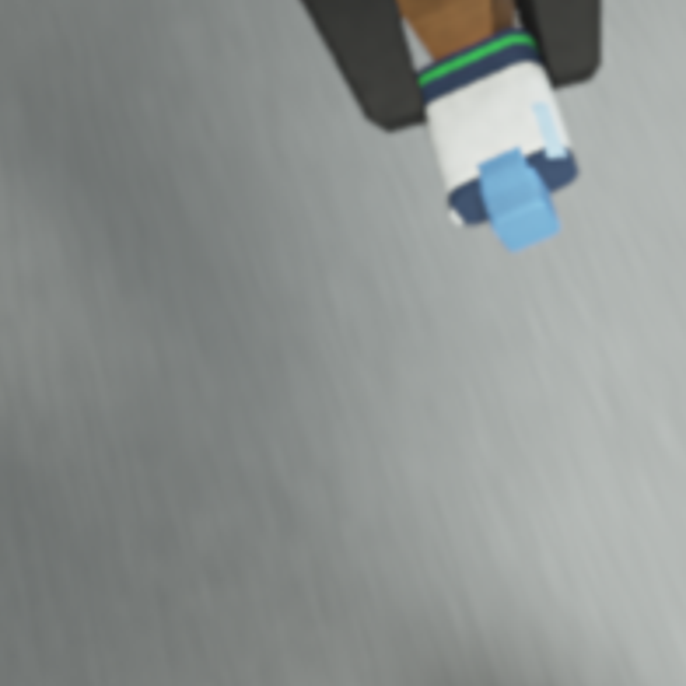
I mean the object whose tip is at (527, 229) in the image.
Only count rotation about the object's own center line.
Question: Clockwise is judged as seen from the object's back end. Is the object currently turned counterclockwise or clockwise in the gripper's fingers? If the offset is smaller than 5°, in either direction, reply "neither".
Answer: Clockwise
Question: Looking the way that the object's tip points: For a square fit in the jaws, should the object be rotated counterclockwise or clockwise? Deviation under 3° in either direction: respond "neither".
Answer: Counterclockwise
